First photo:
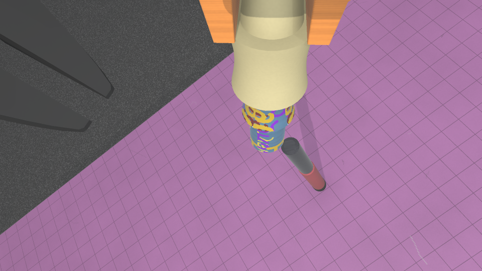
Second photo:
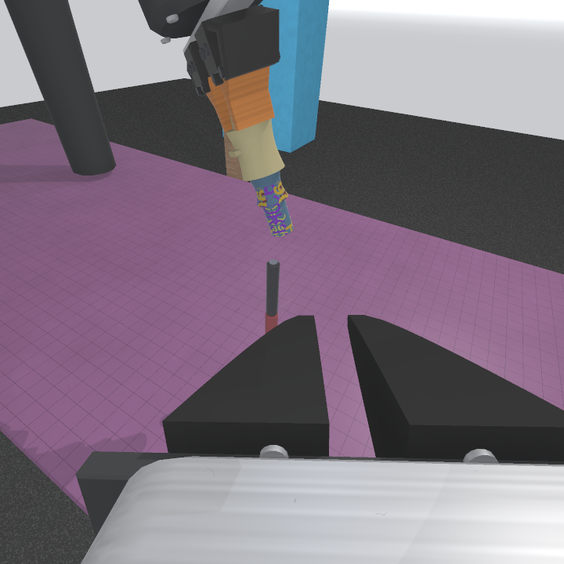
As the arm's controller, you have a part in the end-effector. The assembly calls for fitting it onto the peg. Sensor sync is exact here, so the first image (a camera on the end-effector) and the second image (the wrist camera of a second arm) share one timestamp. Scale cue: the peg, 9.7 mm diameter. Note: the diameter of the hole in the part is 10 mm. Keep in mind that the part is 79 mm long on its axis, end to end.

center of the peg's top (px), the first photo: x=289, y=145
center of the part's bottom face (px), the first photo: x=267, y=138
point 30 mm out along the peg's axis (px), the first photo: x=275, y=126
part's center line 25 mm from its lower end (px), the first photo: x=268, y=104
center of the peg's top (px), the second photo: x=273, y=261
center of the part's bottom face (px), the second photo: x=282, y=231
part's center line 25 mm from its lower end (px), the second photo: x=271, y=195
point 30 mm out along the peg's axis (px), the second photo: x=274, y=225
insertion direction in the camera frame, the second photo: [-0.04, 0.76, 0.65]
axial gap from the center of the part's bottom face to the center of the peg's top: 27 mm
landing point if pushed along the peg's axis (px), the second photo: x=281, y=264
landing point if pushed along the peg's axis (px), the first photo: x=280, y=153

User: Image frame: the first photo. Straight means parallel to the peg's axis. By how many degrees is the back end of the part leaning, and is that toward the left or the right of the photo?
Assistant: 16°, toward the right.

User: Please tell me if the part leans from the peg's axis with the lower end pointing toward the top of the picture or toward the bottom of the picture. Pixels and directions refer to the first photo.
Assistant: down

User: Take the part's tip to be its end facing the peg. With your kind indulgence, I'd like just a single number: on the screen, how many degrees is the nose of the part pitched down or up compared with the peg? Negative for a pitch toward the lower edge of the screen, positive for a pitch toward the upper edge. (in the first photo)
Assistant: -13°

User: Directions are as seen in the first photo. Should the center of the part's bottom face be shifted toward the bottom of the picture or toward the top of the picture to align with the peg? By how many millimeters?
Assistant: up, 4 mm

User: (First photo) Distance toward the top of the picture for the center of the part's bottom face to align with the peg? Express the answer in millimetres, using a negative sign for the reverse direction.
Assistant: 4
